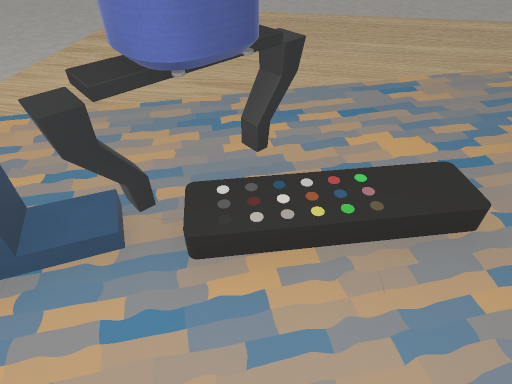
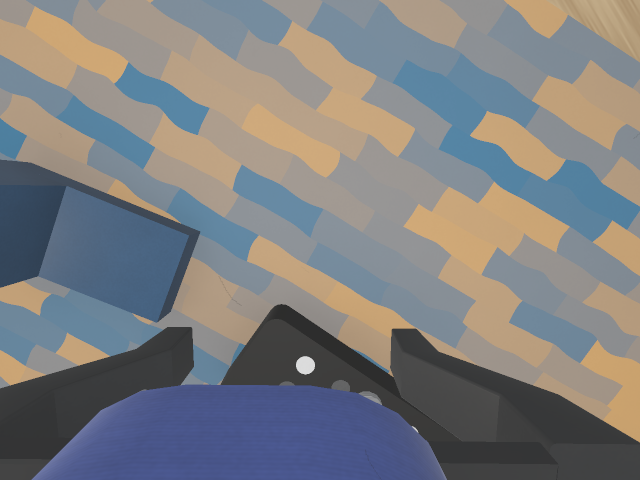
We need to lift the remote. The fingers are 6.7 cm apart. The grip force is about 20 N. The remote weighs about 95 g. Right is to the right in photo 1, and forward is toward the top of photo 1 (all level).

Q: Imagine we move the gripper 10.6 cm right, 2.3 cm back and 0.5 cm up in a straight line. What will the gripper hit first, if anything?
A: Nothing
